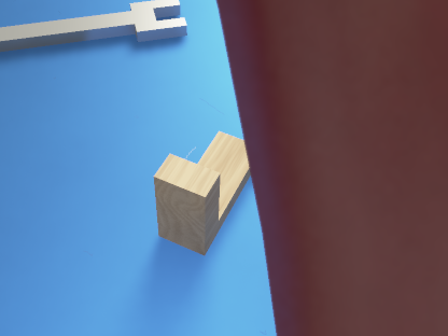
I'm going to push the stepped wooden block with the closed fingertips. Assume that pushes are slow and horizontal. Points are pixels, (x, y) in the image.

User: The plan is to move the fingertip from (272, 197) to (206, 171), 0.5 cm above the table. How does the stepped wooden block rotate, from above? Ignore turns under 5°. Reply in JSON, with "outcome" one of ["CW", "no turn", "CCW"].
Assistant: {"outcome": "CCW"}
